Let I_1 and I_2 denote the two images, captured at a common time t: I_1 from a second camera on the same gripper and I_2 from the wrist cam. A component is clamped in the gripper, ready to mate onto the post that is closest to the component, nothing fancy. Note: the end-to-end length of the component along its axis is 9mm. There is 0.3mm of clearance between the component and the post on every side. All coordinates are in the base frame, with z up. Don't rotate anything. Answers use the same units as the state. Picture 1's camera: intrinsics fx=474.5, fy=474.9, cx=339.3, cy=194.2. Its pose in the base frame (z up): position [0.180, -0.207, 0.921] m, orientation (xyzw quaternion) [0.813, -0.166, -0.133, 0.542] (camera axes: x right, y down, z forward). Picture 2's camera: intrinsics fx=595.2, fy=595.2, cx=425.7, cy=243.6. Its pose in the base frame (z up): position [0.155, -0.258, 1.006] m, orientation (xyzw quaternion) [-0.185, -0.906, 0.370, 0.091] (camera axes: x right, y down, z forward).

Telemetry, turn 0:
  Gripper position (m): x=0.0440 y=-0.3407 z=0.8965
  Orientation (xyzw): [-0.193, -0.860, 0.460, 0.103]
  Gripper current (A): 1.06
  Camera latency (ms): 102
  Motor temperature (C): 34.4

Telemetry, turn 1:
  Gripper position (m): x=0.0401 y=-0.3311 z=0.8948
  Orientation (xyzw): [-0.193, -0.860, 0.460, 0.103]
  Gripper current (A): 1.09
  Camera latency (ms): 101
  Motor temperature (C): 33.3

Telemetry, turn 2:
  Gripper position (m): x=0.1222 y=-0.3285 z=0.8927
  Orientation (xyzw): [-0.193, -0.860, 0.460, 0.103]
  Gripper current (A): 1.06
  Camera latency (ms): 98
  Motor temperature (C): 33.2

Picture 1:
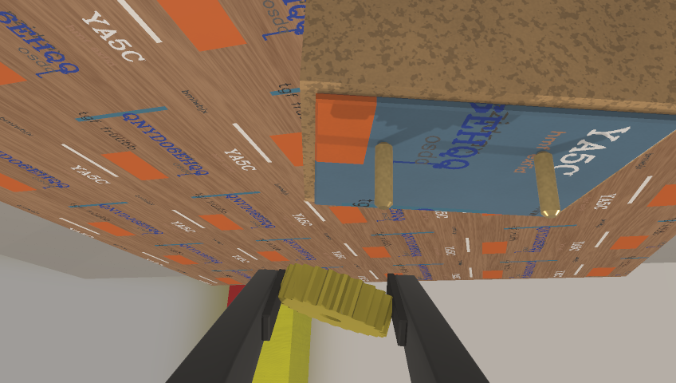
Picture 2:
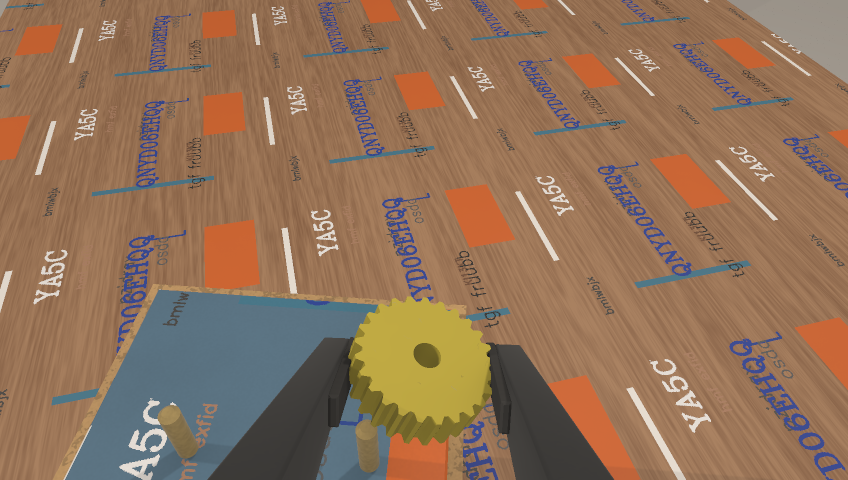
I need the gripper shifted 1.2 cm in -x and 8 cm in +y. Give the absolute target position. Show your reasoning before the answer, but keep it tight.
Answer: Now at x=0.1222 y=-0.3285 z=0.8927
Move by x=-0.0120 y=0.0800 z=0.0000
x: 0.1222 - 0.0120 = 0.1102
y: -0.3285 + 0.0800 = -0.2485
z: 0.8927 + 0.0000 = 0.8927
So: x=0.1102 y=-0.2485 z=0.8927

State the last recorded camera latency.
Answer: 98 ms

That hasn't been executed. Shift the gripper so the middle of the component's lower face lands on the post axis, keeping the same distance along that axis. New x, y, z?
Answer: x=0.1325 y=-0.3332 z=0.8927
